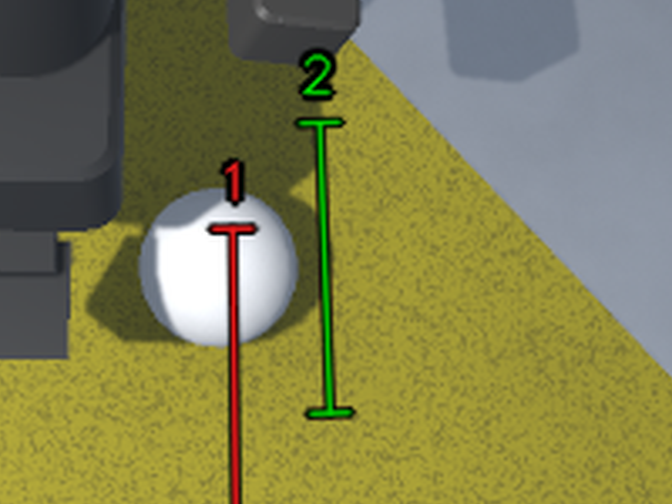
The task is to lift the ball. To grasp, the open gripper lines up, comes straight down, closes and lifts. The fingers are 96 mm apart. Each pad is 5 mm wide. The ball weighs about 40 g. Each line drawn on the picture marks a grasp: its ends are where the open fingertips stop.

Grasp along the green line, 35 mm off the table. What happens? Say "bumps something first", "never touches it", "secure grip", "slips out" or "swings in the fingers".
never touches it
